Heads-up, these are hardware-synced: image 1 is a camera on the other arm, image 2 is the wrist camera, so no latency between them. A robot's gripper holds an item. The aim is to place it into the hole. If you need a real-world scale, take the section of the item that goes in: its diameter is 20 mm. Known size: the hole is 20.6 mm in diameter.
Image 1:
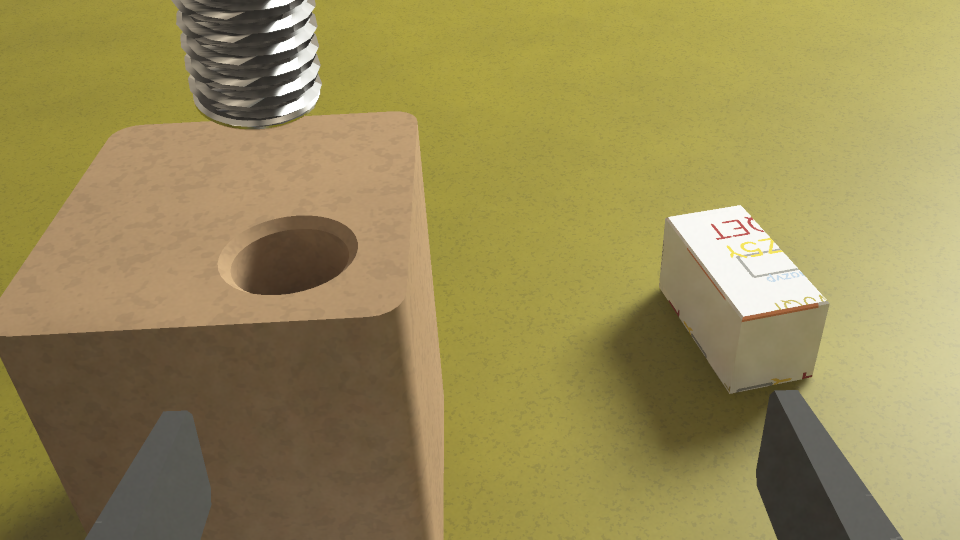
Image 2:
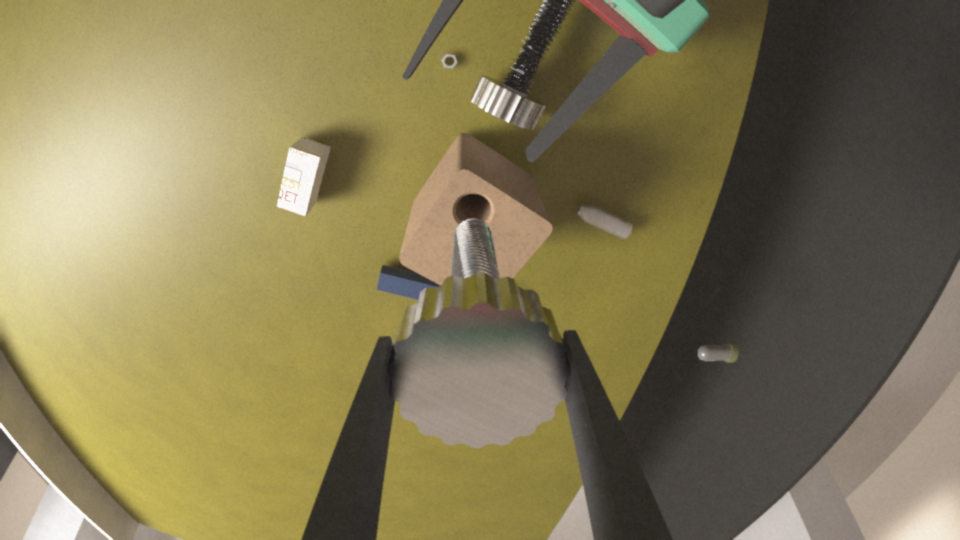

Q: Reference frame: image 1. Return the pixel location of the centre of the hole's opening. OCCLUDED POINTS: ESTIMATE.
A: (288, 252)
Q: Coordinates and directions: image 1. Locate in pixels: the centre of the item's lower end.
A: (258, 97)
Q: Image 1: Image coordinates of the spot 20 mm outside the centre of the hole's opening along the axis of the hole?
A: (266, 150)
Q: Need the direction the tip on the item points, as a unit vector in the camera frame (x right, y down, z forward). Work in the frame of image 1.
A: [-0.06, 0.73, 0.69]
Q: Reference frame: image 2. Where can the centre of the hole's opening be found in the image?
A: (473, 211)
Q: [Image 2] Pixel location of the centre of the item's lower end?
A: (473, 235)
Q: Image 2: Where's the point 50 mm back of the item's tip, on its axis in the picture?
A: (474, 274)
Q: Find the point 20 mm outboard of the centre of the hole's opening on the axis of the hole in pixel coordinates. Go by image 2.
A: (474, 226)
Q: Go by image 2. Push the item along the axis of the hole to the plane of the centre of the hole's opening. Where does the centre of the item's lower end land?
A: (472, 212)
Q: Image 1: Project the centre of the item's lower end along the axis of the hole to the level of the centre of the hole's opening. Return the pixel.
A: (290, 249)
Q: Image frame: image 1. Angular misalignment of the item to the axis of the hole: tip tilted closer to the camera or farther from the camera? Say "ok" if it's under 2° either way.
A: farther
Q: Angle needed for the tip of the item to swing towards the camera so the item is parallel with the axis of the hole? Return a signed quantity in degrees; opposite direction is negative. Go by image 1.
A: 9
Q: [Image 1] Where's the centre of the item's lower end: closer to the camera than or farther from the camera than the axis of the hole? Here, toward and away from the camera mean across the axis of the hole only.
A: farther
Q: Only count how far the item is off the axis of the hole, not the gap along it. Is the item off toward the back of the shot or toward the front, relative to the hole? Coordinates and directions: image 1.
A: Toward the back
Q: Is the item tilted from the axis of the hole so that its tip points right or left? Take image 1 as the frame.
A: left
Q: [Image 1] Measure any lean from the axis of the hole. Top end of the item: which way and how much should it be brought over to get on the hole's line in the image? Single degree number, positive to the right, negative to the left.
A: -4°
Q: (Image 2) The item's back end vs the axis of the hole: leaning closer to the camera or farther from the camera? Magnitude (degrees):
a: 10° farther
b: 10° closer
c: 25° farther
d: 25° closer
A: b
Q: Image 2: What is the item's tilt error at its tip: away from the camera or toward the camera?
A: The tip is off by 10° away from the camera.
